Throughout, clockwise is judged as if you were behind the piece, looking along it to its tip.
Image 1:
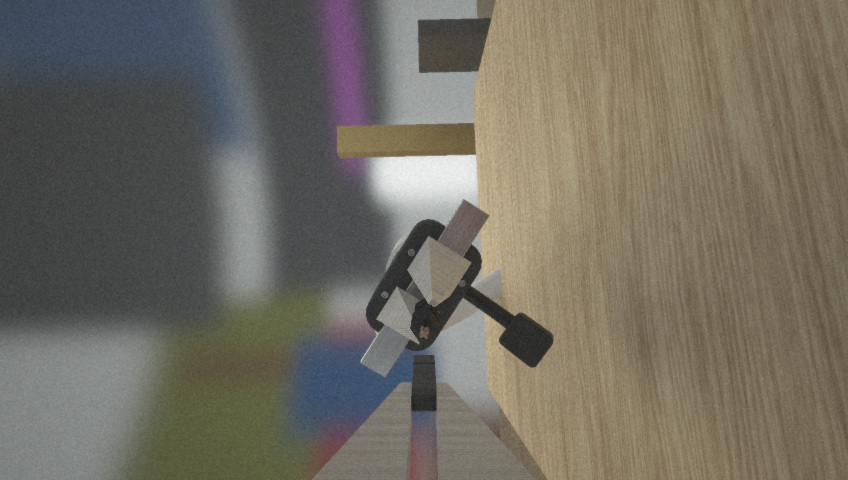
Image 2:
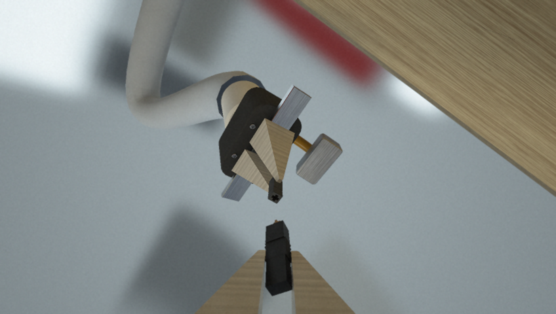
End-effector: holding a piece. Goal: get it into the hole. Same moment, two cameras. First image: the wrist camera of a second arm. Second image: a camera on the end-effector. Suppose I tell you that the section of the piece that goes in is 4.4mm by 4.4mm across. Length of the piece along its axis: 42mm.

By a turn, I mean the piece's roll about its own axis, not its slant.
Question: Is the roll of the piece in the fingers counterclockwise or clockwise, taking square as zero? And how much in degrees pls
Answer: 25 degrees counterclockwise
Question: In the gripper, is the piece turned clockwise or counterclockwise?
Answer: Counterclockwise
